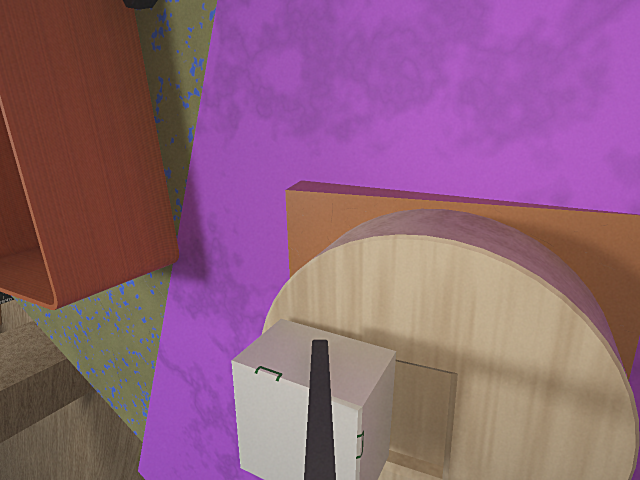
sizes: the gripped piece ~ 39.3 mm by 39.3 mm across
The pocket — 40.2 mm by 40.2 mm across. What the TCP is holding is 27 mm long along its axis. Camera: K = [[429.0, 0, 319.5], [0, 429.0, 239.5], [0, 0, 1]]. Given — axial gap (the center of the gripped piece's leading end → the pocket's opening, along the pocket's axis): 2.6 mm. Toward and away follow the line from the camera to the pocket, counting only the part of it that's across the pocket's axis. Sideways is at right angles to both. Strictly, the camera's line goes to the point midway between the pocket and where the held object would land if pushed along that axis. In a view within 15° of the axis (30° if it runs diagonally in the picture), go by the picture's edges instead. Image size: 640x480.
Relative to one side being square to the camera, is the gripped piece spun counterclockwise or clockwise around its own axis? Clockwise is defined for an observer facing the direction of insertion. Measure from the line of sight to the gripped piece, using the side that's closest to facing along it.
counterclockwise
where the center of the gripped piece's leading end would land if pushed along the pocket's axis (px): [338, 380]
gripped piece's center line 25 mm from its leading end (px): [296, 437]
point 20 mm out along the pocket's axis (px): [361, 461]
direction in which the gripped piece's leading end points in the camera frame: [0.46, -0.30, 0.83]

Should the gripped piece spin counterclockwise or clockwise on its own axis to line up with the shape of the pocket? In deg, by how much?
counterclockwise, 2.0 deg
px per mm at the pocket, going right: 3.2

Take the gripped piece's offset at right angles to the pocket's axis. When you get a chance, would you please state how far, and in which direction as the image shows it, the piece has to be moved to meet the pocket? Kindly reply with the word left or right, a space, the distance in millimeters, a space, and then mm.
right 17 mm

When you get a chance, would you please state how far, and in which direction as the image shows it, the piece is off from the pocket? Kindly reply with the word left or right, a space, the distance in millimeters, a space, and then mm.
left 17 mm
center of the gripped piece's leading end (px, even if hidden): [335, 384]

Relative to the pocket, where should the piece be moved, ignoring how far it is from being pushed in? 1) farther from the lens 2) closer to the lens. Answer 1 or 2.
1

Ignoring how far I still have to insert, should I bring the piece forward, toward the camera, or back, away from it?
I should bring it back.

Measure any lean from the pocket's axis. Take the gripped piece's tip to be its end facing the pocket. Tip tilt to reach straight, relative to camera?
1.9° away from the camera.

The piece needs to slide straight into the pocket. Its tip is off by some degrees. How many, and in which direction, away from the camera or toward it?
1.9 degrees, toward the camera.
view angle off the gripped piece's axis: 45.1 deg

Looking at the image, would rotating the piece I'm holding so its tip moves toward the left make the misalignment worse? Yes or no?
No

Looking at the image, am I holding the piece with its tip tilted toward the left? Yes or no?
No
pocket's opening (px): [381, 415]
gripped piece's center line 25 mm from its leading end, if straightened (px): [300, 438]
